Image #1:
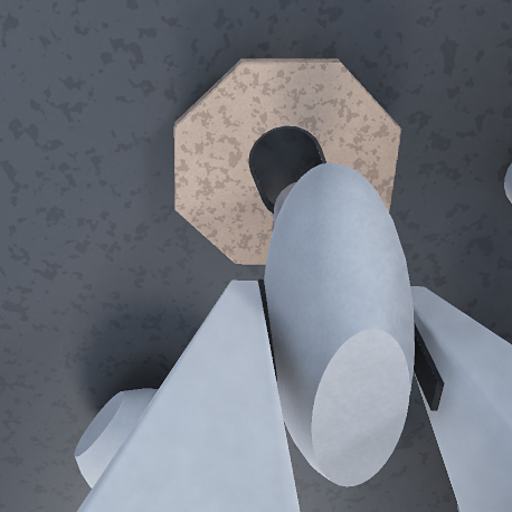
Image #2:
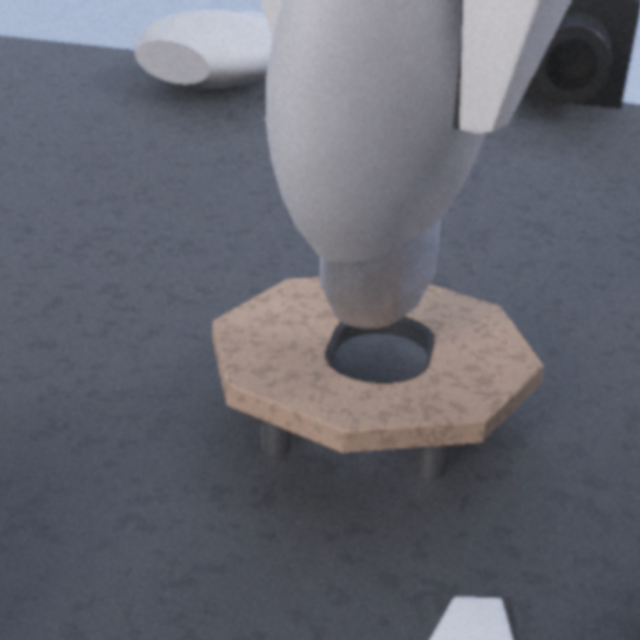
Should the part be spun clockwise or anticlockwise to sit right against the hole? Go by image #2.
anticlockwise
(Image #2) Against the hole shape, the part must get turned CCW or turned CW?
CCW
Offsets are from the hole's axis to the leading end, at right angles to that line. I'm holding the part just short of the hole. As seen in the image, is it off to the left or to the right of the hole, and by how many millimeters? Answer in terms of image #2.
To the left, 1 mm
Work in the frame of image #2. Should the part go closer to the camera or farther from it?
Farther
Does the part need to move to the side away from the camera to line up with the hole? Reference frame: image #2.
Yes
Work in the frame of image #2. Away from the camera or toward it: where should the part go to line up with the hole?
Away from it
